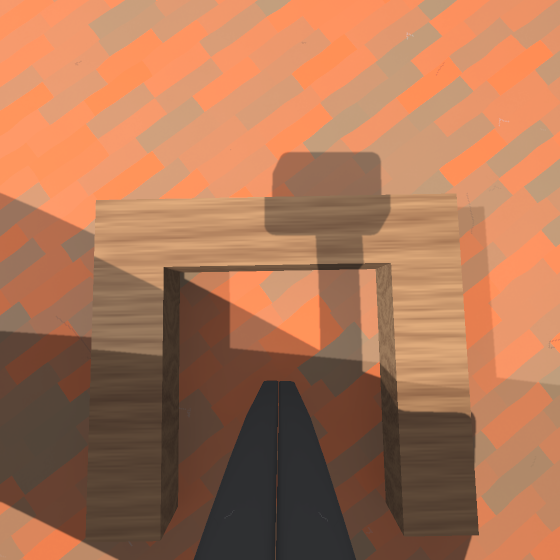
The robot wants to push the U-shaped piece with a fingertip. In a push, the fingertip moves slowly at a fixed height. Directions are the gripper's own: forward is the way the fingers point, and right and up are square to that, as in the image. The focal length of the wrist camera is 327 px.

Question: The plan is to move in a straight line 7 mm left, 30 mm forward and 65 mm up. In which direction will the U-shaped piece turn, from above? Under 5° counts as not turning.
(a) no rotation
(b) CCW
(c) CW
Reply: a

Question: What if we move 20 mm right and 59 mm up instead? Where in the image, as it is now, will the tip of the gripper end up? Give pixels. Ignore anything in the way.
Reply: (350, 227)
